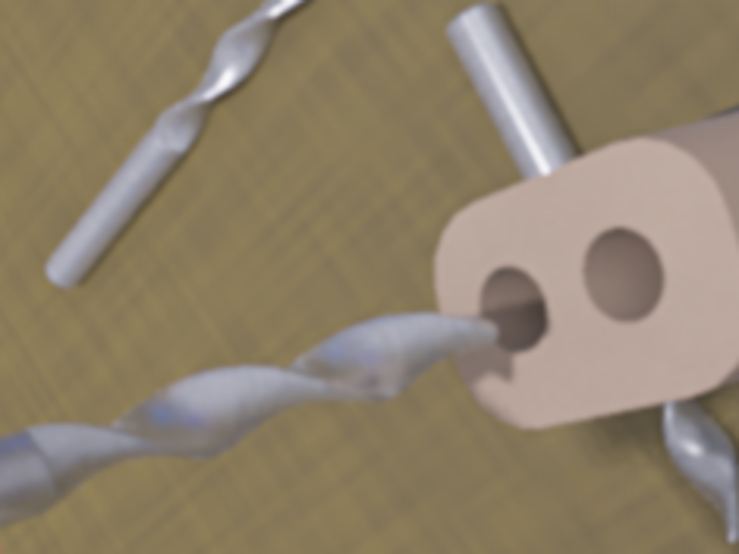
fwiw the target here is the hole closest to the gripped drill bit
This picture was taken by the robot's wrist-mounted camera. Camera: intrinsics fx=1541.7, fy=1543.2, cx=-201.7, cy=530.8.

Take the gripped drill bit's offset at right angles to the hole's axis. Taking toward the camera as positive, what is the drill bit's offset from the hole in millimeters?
4.4 mm
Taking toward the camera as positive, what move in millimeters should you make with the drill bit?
-4.4 mm
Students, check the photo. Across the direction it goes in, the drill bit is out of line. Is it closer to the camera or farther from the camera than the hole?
Closer
